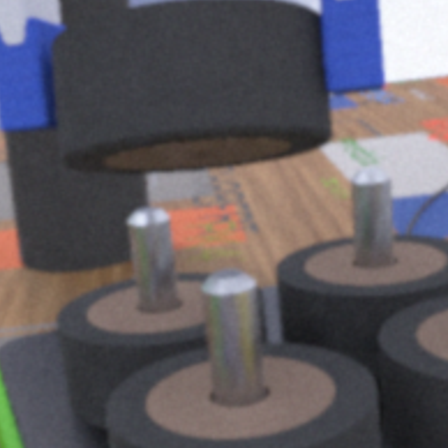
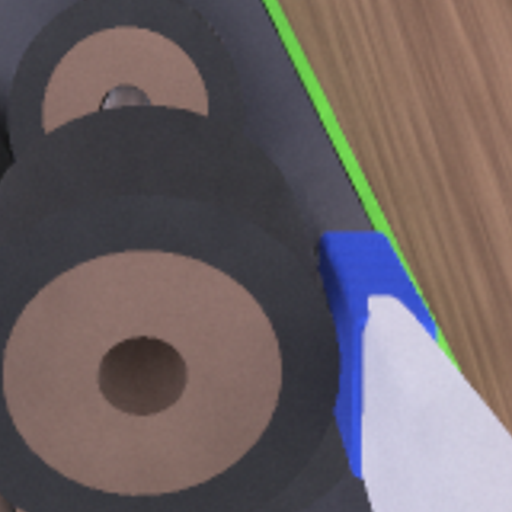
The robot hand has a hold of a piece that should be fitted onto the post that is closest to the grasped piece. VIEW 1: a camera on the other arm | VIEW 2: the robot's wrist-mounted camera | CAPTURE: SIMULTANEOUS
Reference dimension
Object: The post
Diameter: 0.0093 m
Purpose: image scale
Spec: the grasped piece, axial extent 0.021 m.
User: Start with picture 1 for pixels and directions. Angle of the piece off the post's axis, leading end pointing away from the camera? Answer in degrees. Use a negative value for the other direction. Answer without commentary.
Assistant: -18

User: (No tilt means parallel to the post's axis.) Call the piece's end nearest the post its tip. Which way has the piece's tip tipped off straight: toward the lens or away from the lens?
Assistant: Toward the lens, by 18°.

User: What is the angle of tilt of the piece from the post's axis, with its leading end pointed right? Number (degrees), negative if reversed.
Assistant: -1

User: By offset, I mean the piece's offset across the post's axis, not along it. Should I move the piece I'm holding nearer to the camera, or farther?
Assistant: I should move it nearer.

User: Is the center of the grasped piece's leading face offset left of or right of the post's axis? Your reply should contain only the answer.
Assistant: Left

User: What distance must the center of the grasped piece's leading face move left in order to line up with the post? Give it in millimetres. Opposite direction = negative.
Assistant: -3.1

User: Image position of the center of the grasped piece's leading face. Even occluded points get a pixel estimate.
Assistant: (196, 155)

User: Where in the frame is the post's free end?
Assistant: (227, 273)

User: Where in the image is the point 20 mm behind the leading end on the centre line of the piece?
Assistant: (187, 41)

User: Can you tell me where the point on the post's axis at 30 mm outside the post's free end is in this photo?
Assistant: (209, 95)

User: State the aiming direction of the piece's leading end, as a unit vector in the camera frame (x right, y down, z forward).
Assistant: [0.08, 1.00, -0.01]

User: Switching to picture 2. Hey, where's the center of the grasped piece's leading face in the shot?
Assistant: (143, 253)

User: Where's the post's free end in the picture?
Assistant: (118, 140)

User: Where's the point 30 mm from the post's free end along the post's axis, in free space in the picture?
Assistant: (103, 195)

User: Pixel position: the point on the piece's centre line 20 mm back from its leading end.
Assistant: (142, 372)

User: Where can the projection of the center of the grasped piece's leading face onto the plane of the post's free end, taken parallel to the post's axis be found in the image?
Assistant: (146, 210)

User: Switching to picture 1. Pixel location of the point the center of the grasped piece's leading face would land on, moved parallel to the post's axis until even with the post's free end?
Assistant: (207, 255)

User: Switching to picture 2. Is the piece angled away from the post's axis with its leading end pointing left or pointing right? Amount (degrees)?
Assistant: Left, 5 degrees
